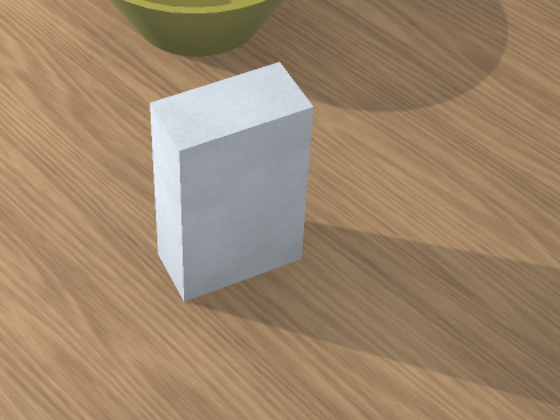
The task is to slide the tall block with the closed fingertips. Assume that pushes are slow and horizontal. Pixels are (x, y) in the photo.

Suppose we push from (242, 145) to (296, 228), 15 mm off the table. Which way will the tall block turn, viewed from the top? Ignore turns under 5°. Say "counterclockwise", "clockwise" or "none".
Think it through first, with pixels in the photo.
In the photo, it goes mostly down.
The center of mass is at (230, 185). Projected to the push's height, it's at (229, 227).
The push's line passes right of the center of mass.
Pushing down, right of the center of mass, turns it clockwise.
Answer: clockwise
